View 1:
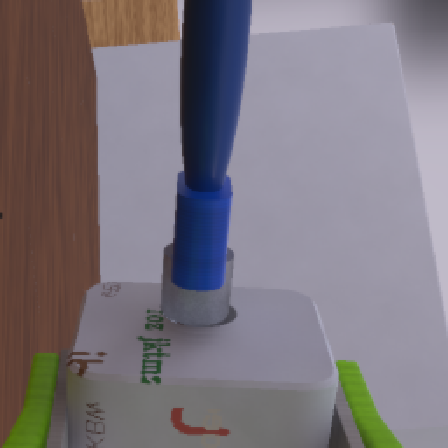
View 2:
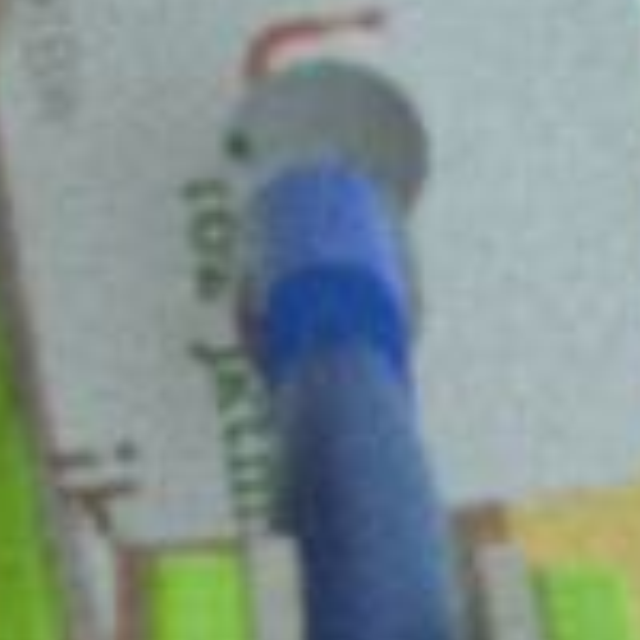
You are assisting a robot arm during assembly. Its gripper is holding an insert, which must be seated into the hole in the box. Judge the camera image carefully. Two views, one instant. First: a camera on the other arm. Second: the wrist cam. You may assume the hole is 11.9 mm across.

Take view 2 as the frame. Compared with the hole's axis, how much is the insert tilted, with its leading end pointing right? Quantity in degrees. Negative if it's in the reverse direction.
-0.7

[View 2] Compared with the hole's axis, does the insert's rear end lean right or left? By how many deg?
right, 0.7°

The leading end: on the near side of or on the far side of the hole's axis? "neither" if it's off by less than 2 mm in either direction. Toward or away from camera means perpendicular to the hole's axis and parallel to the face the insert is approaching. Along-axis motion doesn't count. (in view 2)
far side

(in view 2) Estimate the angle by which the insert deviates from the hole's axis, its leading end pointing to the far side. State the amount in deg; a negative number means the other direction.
-0.1
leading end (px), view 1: (194, 312)
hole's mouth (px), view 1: (199, 311)
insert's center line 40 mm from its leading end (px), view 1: (215, 30)
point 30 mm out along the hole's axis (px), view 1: (212, 115)
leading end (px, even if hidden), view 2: (320, 244)
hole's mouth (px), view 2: (325, 159)
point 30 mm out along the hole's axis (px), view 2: (349, 390)
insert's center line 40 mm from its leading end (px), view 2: (363, 585)
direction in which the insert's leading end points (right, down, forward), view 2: [-0.05, -0.53, 0.84]
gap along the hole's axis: 1.8 mm
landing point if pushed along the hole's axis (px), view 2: (319, 231)
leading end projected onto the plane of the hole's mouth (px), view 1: (193, 322)
